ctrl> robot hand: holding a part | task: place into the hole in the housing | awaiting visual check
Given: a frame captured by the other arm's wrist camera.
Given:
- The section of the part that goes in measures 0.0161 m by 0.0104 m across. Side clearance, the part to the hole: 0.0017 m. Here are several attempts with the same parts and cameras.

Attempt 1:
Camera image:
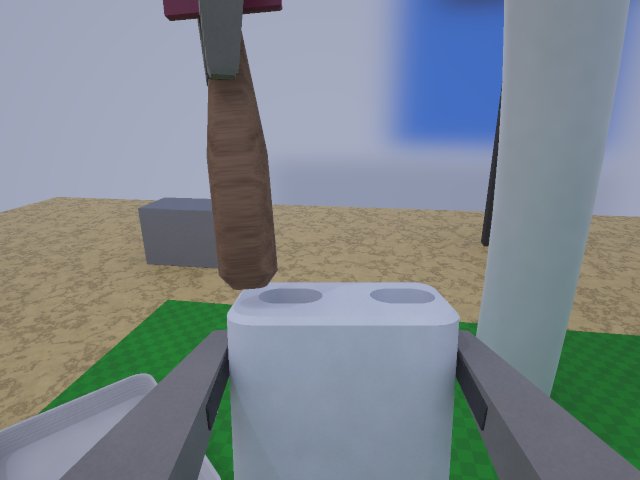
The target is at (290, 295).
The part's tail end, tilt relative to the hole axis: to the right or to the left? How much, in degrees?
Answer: left, 4 degrees
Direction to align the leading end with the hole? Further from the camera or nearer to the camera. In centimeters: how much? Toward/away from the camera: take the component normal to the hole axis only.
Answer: further, 0.9 cm
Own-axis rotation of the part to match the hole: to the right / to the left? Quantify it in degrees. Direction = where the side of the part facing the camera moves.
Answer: right, 1 degree
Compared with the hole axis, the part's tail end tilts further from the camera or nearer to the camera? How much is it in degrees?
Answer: further, 5 degrees
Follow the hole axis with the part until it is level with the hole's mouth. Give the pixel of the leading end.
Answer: (250, 307)
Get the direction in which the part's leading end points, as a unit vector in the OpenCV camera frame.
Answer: [0.08, 0.99, 0.10]

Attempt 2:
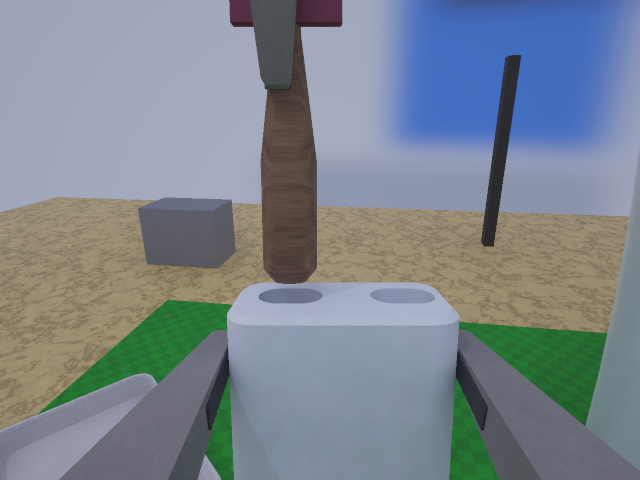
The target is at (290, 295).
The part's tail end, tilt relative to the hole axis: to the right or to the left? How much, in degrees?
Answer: 0 degrees
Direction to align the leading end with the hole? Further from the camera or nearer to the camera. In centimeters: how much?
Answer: 0.0 cm
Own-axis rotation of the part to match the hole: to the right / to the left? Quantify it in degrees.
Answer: 0 degrees
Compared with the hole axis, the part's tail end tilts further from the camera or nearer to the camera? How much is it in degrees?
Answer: 0 degrees
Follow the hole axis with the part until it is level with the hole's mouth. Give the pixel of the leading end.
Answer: (290, 295)
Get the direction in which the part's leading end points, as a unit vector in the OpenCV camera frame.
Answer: [0.00, 0.99, 0.17]

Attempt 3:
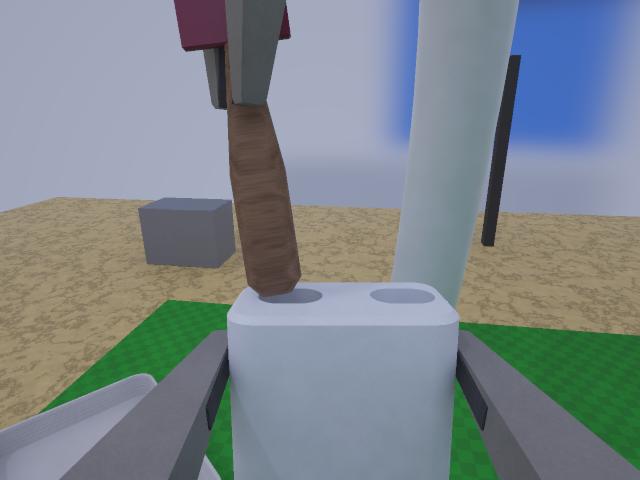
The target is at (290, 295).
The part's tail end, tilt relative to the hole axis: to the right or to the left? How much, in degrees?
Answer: left, 8 degrees
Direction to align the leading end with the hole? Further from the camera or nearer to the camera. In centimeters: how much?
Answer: further, 0.2 cm
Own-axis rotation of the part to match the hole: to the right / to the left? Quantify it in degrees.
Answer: left, 4 degrees
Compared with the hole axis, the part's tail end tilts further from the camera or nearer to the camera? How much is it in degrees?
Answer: further, 5 degrees
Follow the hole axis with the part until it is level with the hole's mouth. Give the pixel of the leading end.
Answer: (276, 298)
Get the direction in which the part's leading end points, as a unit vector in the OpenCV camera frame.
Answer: [0.14, 0.98, 0.10]

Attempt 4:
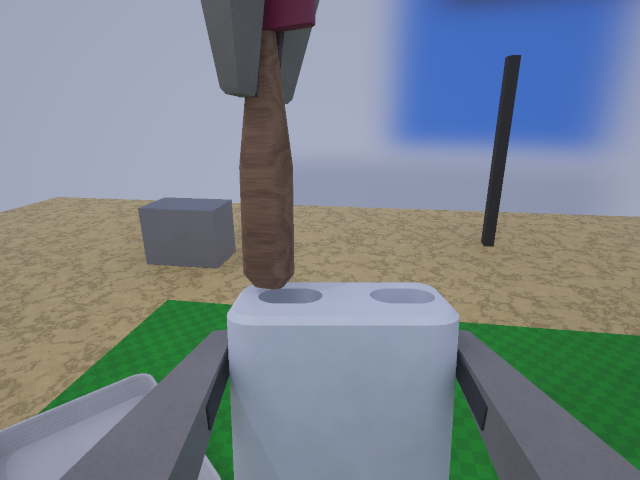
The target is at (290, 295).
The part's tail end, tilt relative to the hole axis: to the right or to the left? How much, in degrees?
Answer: 0 degrees
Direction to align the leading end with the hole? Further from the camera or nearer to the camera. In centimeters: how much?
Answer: nearer, 0.1 cm
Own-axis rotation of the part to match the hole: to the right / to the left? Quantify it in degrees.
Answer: right, 22 degrees
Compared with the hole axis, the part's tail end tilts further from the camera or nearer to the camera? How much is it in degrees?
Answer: 0 degrees
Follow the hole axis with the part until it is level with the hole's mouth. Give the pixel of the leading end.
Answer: (269, 295)
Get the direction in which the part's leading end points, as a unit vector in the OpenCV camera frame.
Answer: [0.00, 0.99, 0.17]

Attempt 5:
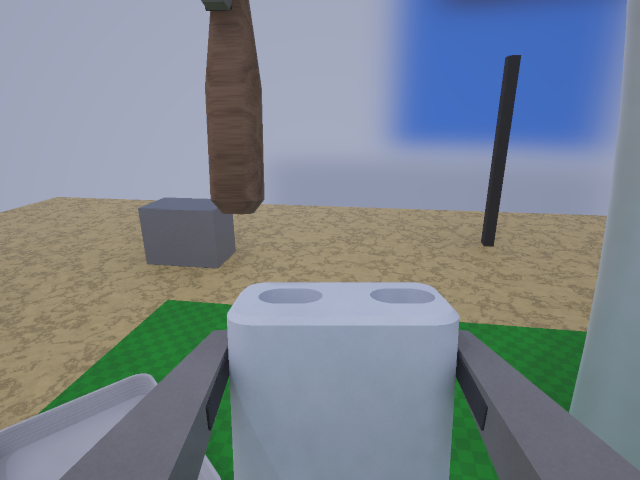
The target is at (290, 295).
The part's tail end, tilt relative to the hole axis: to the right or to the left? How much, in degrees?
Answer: 0 degrees
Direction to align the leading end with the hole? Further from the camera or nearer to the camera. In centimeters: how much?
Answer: nearer, 0.5 cm
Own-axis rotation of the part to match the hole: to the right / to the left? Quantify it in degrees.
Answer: right, 10 degrees
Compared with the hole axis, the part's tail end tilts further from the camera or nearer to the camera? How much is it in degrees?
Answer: 0 degrees
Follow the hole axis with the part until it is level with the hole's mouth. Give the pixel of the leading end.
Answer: (241, 293)
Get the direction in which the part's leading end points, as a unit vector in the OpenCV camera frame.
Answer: [0.00, 0.99, 0.17]

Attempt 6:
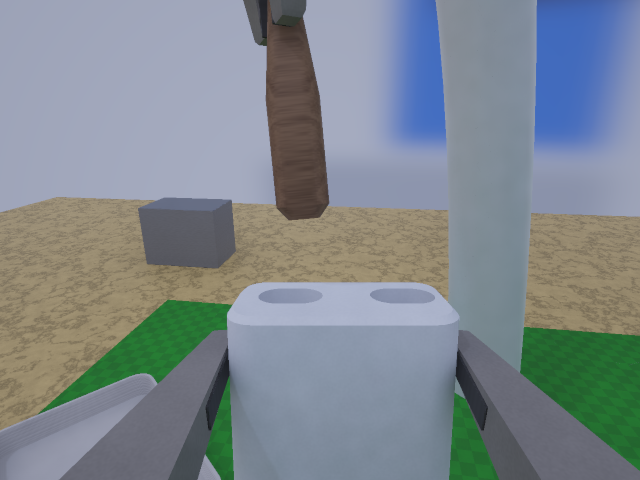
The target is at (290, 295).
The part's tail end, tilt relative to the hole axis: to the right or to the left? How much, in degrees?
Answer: left, 5 degrees
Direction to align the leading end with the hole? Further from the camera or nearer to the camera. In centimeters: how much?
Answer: nearer, 0.3 cm
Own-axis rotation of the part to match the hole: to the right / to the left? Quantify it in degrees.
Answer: right, 1 degree
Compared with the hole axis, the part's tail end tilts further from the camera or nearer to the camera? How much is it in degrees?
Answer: further, 5 degrees
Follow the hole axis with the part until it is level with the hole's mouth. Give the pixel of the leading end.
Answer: (304, 291)
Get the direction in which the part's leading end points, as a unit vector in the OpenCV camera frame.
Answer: [0.09, 0.99, 0.08]

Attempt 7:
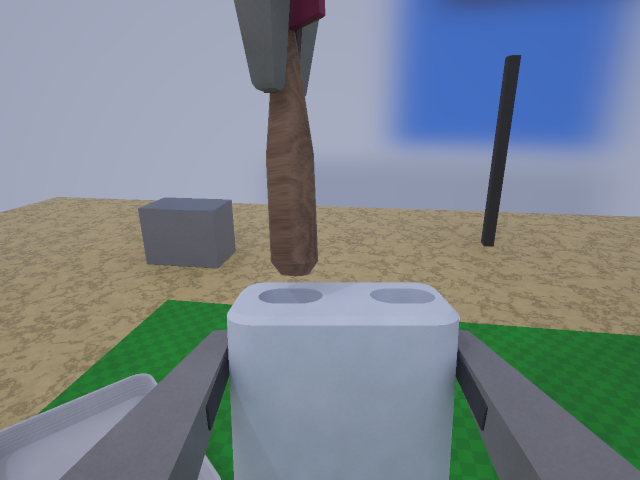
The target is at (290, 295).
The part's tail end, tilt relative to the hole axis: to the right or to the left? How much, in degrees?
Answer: left, 2 degrees
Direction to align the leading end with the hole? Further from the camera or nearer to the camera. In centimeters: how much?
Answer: nearer, 0.2 cm
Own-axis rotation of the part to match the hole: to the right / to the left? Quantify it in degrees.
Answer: right, 41 degrees
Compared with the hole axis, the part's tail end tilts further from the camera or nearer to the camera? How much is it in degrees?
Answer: further, 7 degrees
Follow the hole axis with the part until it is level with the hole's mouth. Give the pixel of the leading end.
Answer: (295, 293)
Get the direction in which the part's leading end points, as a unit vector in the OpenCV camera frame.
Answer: [0.04, 1.00, 0.06]
